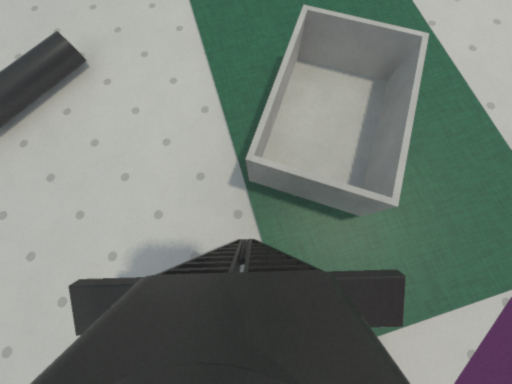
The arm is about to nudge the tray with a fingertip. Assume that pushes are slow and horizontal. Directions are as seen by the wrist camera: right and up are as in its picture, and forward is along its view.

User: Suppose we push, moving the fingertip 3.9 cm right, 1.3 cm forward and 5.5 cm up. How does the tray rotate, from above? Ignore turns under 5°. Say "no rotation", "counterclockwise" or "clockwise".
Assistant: no rotation

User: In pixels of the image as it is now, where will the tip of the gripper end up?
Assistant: (295, 169)

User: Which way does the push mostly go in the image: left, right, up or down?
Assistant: up

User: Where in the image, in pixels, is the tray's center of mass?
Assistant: (330, 117)

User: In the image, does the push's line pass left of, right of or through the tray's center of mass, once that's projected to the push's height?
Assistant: Through it
